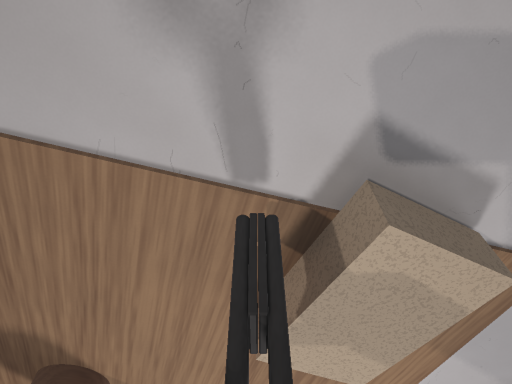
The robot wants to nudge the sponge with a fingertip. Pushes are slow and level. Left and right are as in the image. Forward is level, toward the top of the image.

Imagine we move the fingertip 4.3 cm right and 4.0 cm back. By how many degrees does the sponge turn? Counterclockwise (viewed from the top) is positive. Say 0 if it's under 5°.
0
